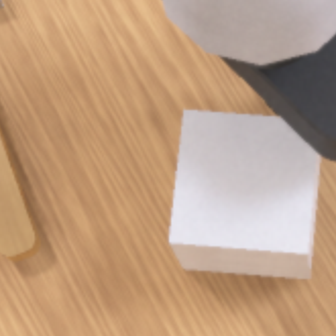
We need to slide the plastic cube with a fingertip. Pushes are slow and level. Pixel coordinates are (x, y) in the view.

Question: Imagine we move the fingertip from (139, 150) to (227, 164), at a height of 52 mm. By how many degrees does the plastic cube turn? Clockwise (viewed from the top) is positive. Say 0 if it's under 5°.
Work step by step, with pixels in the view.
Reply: In the view, it goes mostly right.
The center of mass is at (249, 197). Projected to the push's height, it's at (246, 185).
The push's line passes above the center of mass.
Pushing right, above the center of mass, turns it clockwise.
Answer: 15
